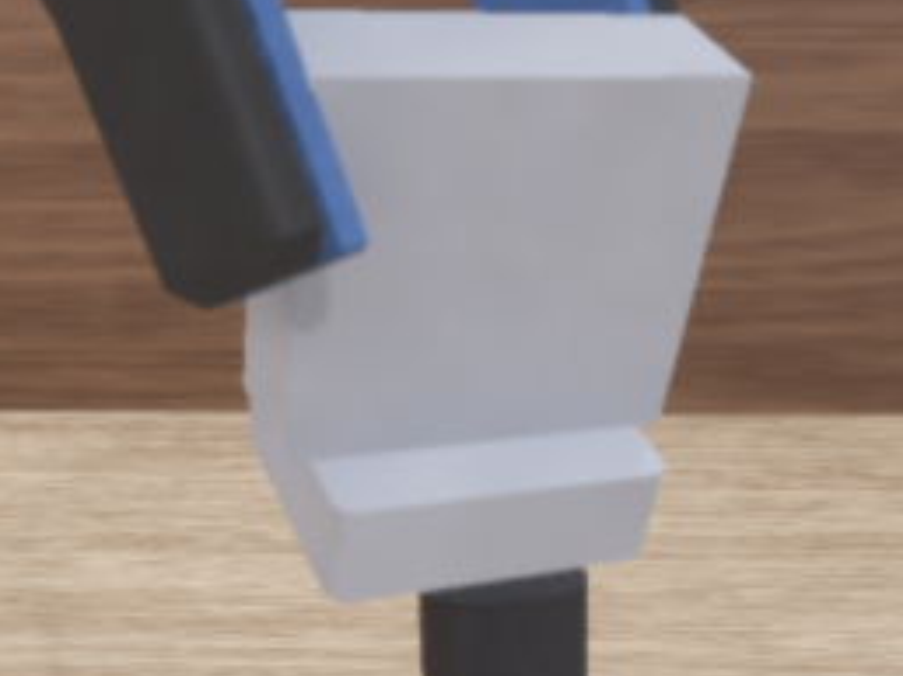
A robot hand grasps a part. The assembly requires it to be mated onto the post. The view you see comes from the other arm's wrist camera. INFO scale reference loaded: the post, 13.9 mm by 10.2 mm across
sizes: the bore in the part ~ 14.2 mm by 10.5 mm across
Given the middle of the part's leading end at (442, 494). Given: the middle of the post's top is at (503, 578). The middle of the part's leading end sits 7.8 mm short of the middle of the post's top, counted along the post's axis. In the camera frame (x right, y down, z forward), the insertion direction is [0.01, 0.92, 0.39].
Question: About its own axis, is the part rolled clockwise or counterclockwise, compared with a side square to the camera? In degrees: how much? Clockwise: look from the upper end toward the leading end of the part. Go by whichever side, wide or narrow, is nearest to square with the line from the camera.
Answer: 26.6 degrees counterclockwise

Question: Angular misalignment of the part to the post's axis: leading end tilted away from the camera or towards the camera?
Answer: Away

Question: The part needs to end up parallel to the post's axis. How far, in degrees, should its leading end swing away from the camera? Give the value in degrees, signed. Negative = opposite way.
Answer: -20.0

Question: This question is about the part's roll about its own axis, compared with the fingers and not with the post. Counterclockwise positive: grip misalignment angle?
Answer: -24.4°

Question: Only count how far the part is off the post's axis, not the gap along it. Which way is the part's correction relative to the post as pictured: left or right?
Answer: Right

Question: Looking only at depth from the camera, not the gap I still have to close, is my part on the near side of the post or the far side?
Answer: It's on the near side.

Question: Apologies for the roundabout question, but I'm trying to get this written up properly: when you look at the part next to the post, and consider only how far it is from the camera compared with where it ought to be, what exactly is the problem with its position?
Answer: It's too close to the camera

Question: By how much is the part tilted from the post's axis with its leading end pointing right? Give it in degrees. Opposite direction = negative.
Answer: -9.3

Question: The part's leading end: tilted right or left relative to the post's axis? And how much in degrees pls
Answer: 9.3 degrees left

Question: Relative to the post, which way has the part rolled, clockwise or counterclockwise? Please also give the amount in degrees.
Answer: 8.5 degrees counterclockwise
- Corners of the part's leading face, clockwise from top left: (243, 430), (533, 400), (647, 560), (328, 609)
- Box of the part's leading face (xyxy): [243, 400, 647, 609]
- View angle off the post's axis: 70.0 degrees
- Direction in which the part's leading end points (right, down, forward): [-0.16, 0.72, 0.67]
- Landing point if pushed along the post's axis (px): (445, 590)
